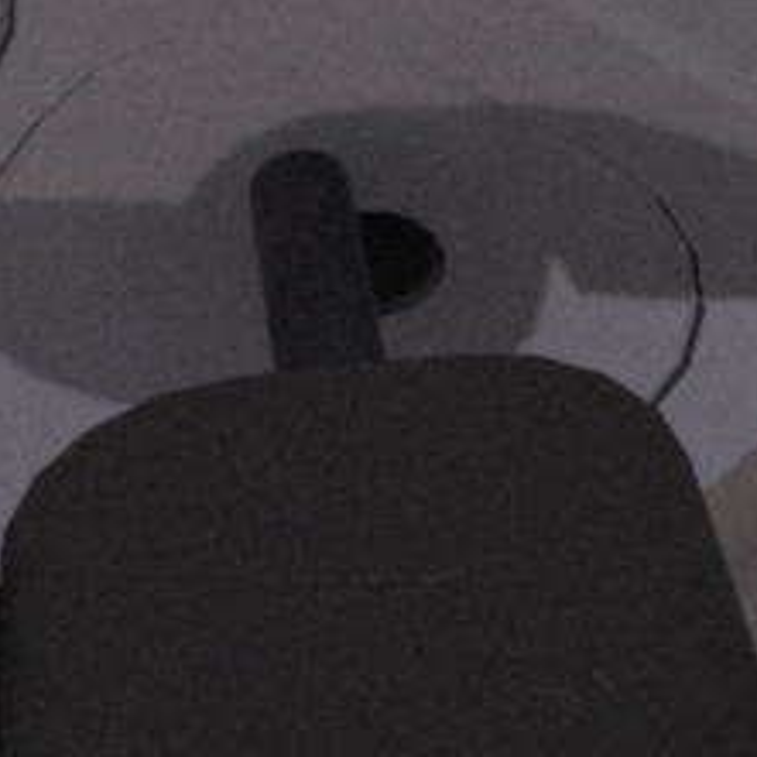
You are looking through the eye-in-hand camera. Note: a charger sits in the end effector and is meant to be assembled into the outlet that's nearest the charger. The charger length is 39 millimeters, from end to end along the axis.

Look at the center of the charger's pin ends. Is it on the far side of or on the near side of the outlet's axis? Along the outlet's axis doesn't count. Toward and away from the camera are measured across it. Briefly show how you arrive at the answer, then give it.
Leading end at (303, 346), outlet at (256, 386)
Gap along the axis ≈ 0.9 mm
Pushed straight in, it lands at (304, 331)
Its miss has a component of 57.2 px to the near side
Scale that way ≈ 15.21 px/mm
Offset = 57.2 / 15.21 = 3.8 mm
So: near side

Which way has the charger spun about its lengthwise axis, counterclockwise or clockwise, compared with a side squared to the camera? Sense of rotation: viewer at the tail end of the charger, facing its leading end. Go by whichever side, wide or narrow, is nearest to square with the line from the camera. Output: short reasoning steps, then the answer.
Across its leading end, its midline runs from (257, 351) to (350, 341)
Square to the camera, that would run from (257, 354) to (349, 338)
So it's rolled about 5° clockwise
So: clockwise

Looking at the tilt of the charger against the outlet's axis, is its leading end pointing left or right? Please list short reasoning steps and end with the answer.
Leading end at (303, 346)
20 mm back along its center line: (363, 715)
If it were straight, that would be at (288, 737)
The difference has a component of 73.4 px right
At about 26.51 px/mm, that's 73.4 / 26.51 = 2.8 mm
Its tail end leans asin(2.8 / 20) = 8° that way, so its leading end points left
So: left

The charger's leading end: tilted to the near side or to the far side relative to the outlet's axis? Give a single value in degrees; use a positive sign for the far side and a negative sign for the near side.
4

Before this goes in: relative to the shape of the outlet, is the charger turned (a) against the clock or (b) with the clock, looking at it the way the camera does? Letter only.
a

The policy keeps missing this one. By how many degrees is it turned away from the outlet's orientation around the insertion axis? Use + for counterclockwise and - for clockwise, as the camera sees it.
34°
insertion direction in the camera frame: [0.00, -0.59, 0.81]
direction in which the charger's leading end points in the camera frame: [-0.14, -0.54, 0.83]
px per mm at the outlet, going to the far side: 14.9
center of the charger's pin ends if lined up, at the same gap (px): (255, 401)
